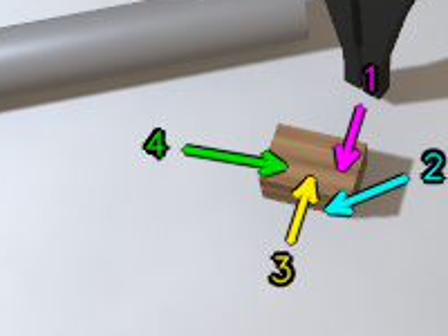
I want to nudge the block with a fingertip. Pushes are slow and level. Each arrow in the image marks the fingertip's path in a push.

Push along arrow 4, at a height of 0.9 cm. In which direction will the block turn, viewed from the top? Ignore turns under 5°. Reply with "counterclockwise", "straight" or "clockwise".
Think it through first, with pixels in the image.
The push goes from (186, 149) to (282, 166).
In the image, it goes mostly right.
The center of mass is at (314, 170).
The push's line passes through the center of mass.
Pushing right, through the center of mass, slides it with almost no turn.
Answer: straight
